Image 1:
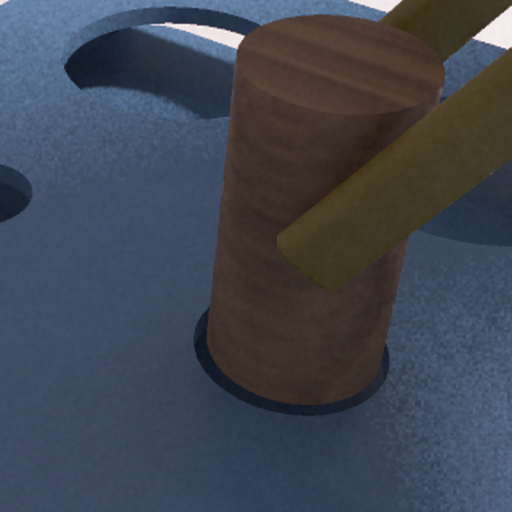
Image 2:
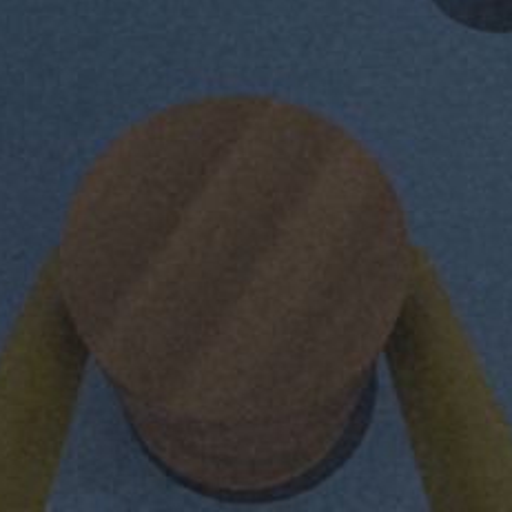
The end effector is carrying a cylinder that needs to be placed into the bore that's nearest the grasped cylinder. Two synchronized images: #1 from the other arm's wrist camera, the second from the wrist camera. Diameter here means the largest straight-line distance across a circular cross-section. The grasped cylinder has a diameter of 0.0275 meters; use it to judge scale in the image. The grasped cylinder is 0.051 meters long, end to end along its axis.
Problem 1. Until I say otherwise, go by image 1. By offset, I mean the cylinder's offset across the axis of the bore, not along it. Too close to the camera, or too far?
Too close.
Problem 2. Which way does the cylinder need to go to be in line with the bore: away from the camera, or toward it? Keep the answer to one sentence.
It needs to go away from the camera.
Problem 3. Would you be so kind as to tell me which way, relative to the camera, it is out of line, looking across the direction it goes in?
Toward the camera
